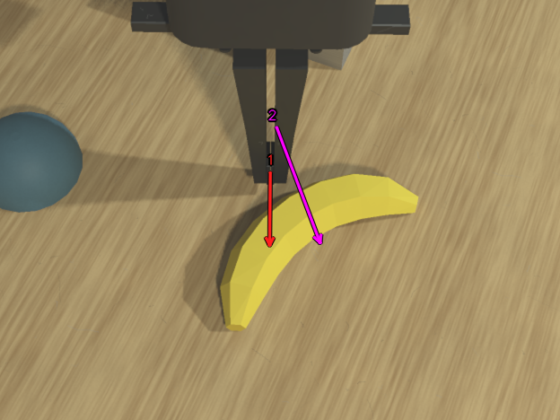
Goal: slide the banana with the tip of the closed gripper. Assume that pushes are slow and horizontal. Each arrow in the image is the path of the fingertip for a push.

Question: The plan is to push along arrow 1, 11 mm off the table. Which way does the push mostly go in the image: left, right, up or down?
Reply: down

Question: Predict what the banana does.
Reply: It slides, and turns counterclockwise by about 25° (seen from above).
